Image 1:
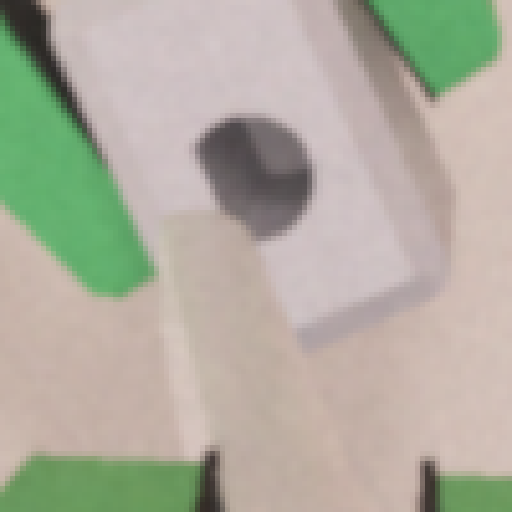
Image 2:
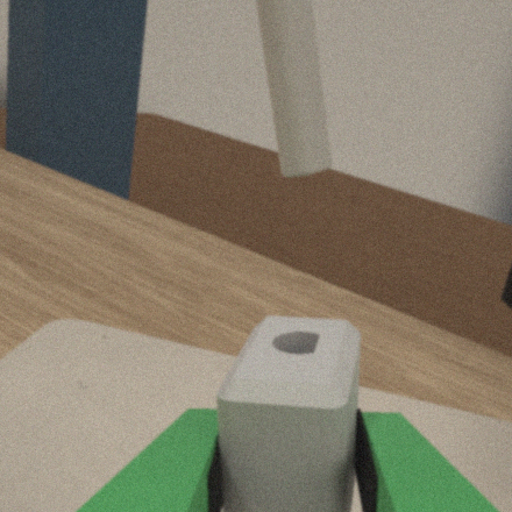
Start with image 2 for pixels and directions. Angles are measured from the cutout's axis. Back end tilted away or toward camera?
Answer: away

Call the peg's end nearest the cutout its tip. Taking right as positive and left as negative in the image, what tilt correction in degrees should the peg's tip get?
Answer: -8°

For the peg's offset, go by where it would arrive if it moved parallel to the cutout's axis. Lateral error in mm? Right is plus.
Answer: 1.3 mm
